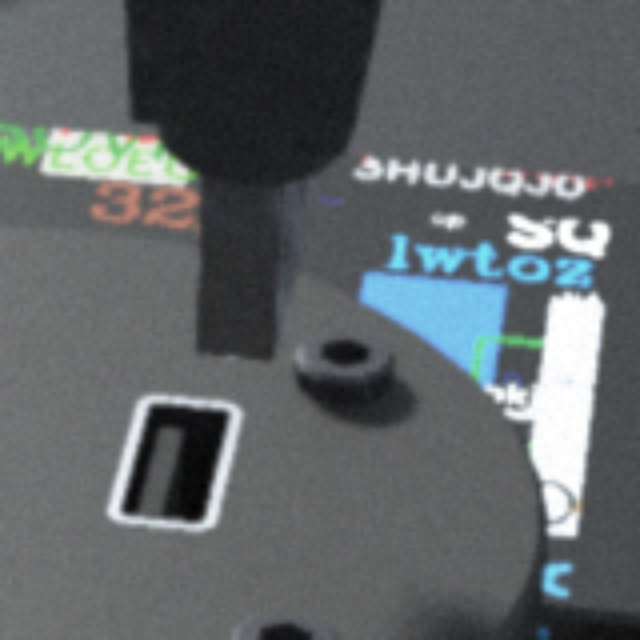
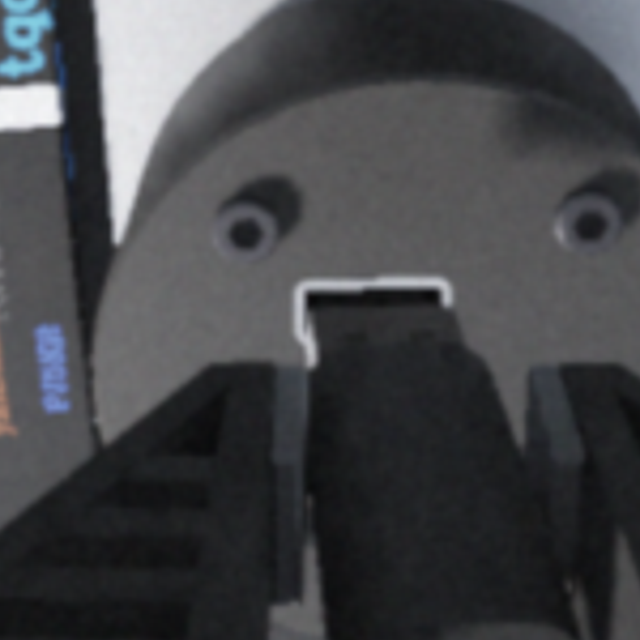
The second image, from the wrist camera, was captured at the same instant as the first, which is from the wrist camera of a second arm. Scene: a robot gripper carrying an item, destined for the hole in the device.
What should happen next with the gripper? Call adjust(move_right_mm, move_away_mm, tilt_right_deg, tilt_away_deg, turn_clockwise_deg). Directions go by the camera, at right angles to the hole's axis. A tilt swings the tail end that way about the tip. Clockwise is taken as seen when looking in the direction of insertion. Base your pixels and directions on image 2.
adjust(-0.6, 3.8, -4, 0, -2)

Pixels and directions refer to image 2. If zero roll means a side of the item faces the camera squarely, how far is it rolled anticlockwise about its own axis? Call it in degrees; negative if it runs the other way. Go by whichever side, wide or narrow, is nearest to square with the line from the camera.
-13
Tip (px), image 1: [250, 298]
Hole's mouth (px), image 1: [176, 462]
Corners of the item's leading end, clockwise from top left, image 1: [229, 234], [306, 243], [273, 365], [193, 355]
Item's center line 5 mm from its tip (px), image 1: [254, 223]
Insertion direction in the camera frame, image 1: [-0.01, 0.74, 0.68]
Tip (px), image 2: [380, 330]
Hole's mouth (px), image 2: [372, 312]
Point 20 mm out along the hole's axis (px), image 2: [378, 421]
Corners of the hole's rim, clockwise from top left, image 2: [302, 288], [442, 284], [442, 335], [304, 339]
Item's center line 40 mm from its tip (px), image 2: [447, 619]
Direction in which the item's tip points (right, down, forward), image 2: [-0.06, -0.43, 0.90]
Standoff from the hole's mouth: 11.6 mm
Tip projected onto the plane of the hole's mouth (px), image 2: [377, 272]
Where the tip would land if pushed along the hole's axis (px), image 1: [240, 473]
